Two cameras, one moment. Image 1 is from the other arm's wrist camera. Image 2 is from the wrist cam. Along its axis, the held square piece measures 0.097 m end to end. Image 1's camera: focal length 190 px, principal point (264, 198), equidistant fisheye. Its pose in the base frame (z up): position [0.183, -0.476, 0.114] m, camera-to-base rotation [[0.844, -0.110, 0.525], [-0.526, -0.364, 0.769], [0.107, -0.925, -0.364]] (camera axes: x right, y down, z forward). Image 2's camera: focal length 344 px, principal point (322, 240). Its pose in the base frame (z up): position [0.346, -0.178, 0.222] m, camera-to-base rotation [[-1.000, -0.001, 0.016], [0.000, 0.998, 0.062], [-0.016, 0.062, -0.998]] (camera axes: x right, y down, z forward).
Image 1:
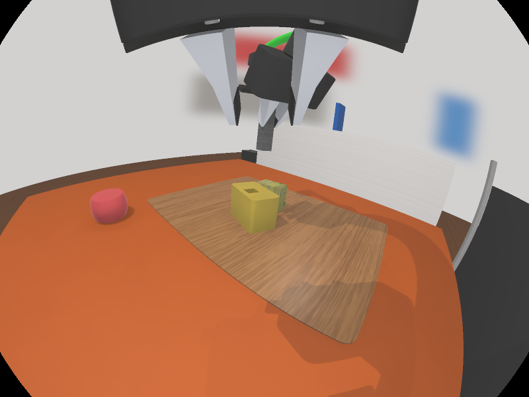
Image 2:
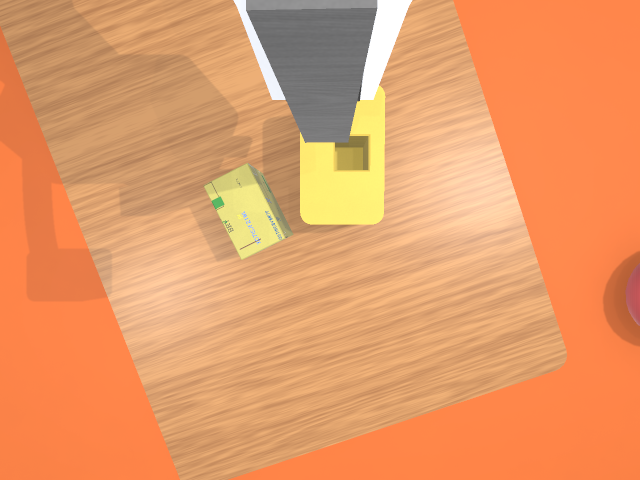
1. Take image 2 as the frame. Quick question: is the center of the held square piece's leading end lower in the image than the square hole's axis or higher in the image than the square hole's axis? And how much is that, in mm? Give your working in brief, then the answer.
Tip at (326, 120), square hole at (351, 152)
Gap along the axis ≈ 67.3 mm
Pushed straight in, it lands at (327, 152)
Its miss has a component of 0.8 px toward the top of the picture
Scale that way ≈ 1.66 px/mm
Offset = 0.8 / 1.66 = 0.5 mm
=> higher, 0.5 mm
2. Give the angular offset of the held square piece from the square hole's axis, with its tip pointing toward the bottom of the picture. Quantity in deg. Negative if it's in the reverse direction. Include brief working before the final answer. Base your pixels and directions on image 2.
Tip at (326, 120)
50 mm back along its center line: (322, 73)
If it were straight, that would be at (325, 66)
The difference has a component of 6.7 px toward the bottom of the picture
At about 3.82 px/mm, that's 6.7 / 3.82 = 1.8 mm
Its tail end leans asin(1.8 / 50) = 2° that way, so its tip points toward the top of the picture
=> -2
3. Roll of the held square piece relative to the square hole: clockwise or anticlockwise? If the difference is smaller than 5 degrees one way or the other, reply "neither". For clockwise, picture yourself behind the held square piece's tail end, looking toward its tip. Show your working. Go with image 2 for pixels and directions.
Across its tip, its midline runs from (304, 120) to (348, 120)
Matched to the square hole, that would run from (304, 120) to (348, 120)
So it's rolled about 0°
=> neither
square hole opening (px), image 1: (251, 190)
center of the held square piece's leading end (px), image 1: (263, 150)
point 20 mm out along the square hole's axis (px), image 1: (252, 178)
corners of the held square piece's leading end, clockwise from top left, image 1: (256, 149), (265, 149), (271, 151), (261, 150)
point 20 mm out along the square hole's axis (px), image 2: (354, 145)
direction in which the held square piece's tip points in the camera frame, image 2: [0.03, -0.10, 0.99]
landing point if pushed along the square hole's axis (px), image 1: (259, 189)
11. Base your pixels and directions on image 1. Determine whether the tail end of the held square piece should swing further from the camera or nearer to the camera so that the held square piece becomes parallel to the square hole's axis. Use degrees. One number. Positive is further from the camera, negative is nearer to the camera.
-2
